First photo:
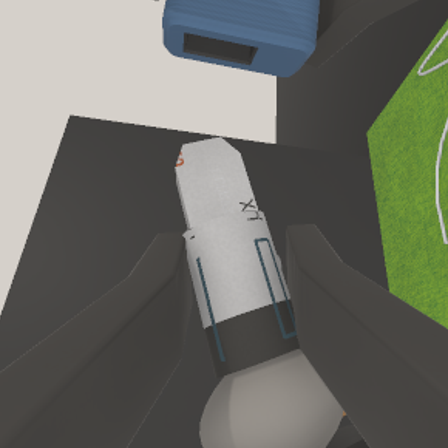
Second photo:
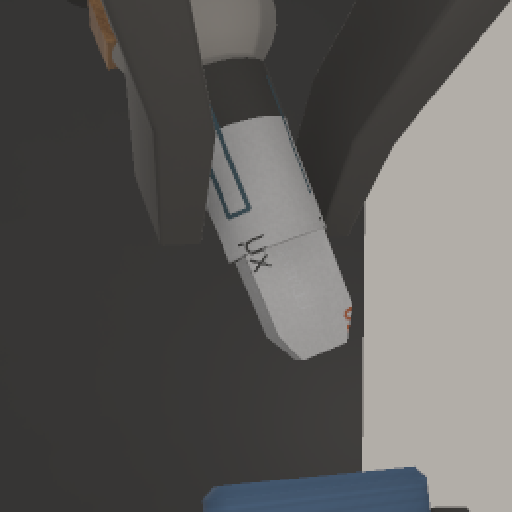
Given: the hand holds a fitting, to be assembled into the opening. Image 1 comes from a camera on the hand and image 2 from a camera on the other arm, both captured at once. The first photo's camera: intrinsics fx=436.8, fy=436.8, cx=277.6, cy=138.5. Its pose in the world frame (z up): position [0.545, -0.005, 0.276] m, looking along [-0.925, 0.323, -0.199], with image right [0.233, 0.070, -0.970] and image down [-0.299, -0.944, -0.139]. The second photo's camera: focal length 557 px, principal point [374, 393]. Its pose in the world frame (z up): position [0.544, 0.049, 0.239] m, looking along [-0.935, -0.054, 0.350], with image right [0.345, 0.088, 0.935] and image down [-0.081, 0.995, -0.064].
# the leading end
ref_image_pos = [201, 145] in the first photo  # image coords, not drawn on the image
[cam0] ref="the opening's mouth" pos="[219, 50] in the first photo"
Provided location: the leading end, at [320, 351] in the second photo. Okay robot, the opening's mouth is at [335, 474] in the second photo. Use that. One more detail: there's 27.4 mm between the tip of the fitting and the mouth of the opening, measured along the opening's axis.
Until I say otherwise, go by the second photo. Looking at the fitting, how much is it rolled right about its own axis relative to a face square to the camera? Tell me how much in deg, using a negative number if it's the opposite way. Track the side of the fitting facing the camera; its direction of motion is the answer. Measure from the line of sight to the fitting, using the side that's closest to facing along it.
17.3

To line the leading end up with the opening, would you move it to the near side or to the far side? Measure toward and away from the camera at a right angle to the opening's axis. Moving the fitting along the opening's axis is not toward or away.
near side

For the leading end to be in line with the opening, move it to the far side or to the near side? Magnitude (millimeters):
5 mm to the near side

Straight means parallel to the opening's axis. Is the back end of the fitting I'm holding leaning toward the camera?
Yes.

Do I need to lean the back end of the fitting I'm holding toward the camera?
No.
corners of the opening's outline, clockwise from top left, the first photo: [187, 34], [255, 48], [248, 64], [185, 51]
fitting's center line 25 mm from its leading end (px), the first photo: [224, 228]
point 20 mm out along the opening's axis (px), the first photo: [209, 116]
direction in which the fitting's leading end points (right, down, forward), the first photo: [-0.31, -0.87, 0.39]
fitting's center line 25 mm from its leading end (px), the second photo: [277, 241]
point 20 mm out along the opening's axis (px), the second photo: [326, 379]
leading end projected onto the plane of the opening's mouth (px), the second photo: [332, 475]
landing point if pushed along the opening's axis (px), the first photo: [215, 56]
